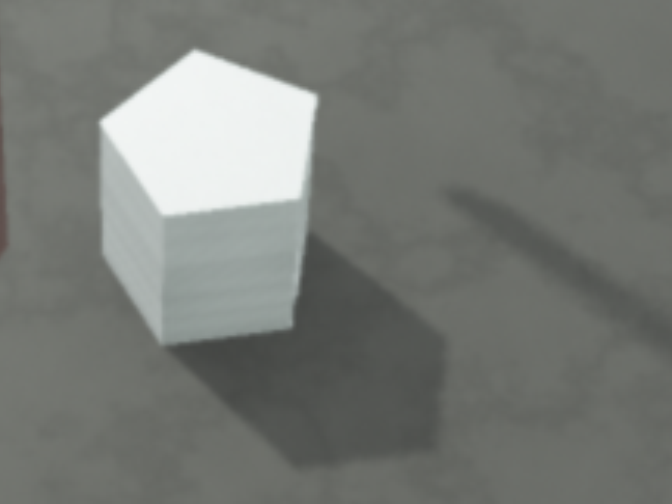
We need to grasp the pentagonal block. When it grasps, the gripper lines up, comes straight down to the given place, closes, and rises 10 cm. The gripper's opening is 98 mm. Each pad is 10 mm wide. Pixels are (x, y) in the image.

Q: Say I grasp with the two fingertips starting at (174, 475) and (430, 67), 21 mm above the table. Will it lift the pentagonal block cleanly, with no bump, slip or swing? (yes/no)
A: no
